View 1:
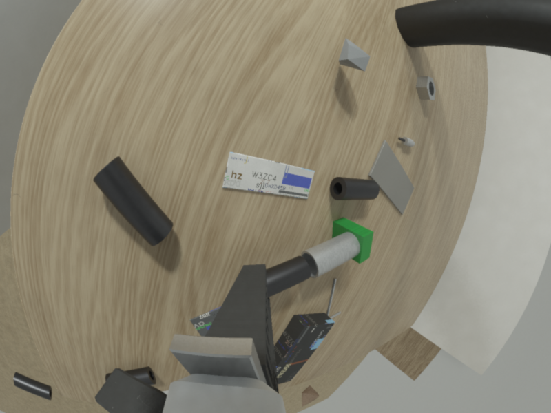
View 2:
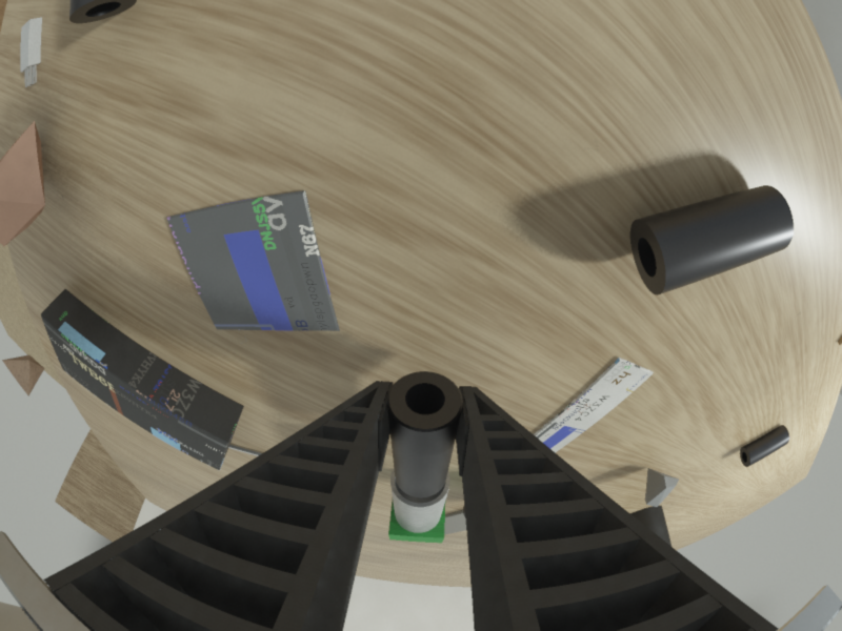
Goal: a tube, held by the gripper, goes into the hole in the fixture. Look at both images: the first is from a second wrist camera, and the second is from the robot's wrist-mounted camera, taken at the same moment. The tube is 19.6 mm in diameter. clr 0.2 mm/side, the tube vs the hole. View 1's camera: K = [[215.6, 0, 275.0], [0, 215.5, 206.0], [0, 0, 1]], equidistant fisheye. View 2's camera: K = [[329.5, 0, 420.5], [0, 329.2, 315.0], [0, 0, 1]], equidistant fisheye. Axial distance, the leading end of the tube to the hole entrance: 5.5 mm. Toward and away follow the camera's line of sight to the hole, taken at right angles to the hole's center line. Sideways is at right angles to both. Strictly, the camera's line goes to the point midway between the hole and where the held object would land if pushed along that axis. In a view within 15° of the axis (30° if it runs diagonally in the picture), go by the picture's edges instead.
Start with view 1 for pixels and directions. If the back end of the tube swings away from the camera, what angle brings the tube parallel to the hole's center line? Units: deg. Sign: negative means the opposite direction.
0

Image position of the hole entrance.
[309, 264]

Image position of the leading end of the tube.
[303, 267]

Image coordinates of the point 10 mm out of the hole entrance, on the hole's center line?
[298, 269]

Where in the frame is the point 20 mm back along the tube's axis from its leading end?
[280, 277]

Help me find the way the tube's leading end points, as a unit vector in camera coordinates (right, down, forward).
[0.87, -0.25, 0.42]

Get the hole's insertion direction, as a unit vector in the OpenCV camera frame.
[0.87, -0.25, 0.43]

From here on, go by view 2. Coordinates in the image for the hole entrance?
[420, 479]

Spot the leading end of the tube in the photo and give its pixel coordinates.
[420, 474]

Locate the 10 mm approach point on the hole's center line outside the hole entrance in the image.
[420, 469]

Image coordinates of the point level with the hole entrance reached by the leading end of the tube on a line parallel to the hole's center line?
[420, 479]

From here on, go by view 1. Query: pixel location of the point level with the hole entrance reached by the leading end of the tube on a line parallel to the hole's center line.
[308, 264]
